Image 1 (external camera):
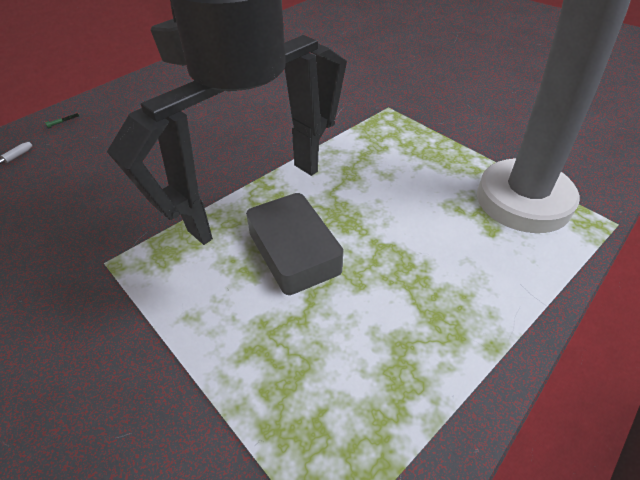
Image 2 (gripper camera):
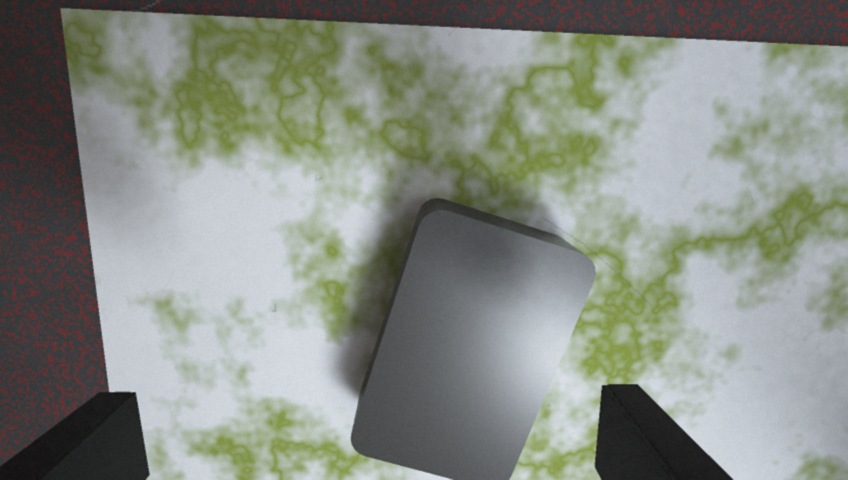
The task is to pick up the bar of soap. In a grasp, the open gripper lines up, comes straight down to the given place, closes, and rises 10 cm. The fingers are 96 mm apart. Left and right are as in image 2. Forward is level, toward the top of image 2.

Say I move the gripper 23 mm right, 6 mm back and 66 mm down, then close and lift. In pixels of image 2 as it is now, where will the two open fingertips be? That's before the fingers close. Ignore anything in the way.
(320, 327) and (590, 324)

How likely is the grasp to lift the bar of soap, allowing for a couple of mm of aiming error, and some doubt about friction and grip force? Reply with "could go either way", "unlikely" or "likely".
likely

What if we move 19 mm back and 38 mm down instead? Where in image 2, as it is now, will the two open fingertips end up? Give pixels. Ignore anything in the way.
(225, 407) and (544, 402)

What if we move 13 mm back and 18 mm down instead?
(190, 432) and (564, 426)

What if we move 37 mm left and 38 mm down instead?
(90, 350) and (420, 346)

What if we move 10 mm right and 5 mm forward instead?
(189, 412) and (647, 405)

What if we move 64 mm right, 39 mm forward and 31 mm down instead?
(441, 221) and (809, 218)
